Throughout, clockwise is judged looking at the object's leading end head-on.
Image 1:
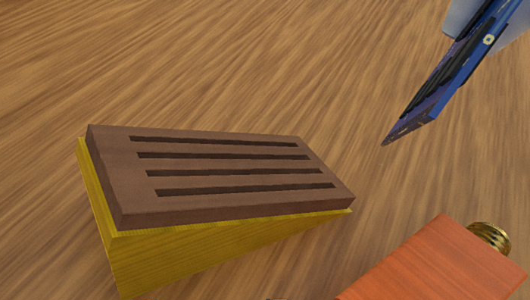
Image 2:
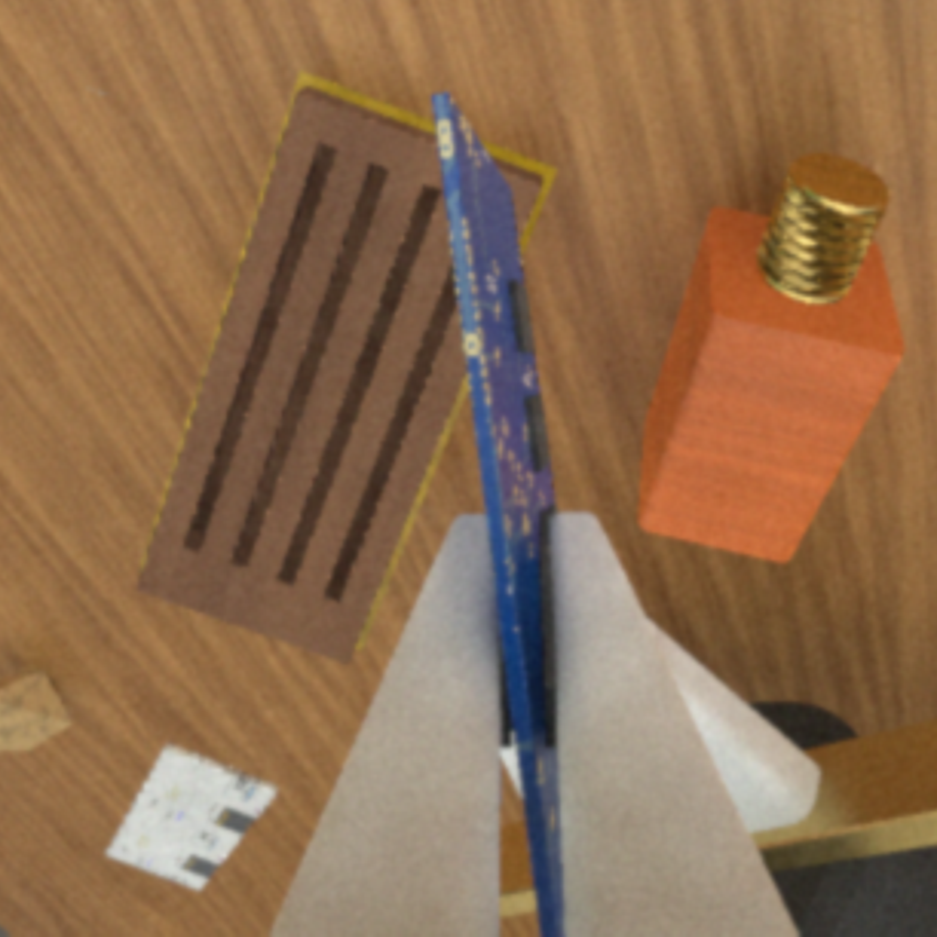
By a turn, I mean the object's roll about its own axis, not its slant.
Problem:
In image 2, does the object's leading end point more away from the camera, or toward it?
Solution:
away

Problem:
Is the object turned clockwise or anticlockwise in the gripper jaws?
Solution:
clockwise
